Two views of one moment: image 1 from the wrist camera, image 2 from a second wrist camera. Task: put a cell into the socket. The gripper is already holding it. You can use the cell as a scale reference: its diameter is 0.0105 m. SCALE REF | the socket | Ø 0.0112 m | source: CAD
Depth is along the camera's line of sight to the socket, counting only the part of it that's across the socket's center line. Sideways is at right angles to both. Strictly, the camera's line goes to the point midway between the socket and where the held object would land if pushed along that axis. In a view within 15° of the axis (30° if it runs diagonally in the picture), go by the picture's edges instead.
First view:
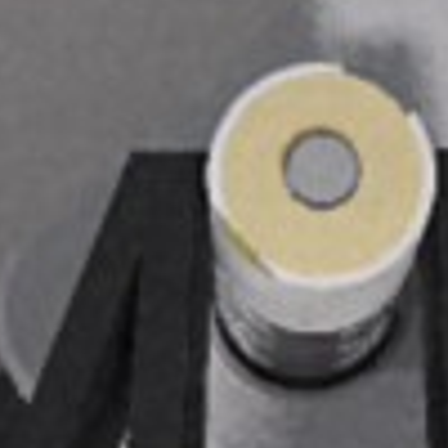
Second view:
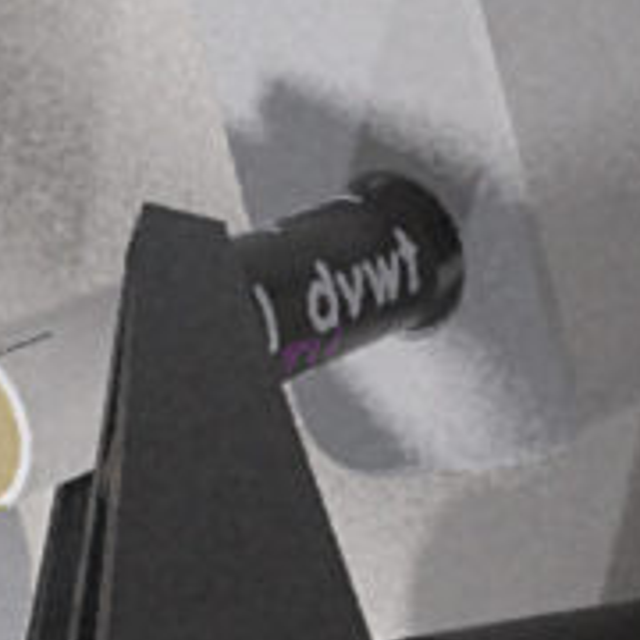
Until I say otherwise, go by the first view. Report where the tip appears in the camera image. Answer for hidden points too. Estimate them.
(307, 285)
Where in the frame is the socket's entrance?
(307, 293)
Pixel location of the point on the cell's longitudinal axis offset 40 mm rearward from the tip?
(320, 185)
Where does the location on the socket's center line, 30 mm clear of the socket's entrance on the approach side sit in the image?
(301, 201)
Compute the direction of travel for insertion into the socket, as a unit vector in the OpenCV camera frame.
[0.00, 0.32, 0.95]
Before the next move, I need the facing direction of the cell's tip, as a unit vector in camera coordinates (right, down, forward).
[-0.03, 0.28, 0.96]
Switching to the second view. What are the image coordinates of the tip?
(380, 258)
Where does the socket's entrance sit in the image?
(395, 255)
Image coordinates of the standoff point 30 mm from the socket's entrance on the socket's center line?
(112, 364)
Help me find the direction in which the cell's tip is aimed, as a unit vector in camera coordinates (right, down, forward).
[0.62, -0.14, 0.77]
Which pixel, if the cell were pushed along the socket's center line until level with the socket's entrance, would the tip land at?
(392, 254)
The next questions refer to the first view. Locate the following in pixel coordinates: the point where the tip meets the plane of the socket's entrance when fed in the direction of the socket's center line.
(307, 289)
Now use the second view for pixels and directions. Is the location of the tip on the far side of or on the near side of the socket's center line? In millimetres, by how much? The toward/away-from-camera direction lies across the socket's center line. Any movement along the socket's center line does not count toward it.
far side, 0.1 mm
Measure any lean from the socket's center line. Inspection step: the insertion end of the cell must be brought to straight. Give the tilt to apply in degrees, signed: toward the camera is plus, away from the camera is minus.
2°
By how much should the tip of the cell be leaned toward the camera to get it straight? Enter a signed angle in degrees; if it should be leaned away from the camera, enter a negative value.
2°
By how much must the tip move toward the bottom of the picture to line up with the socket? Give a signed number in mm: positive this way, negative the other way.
0.2
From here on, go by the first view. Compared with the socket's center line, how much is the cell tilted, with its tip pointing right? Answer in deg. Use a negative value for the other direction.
-1
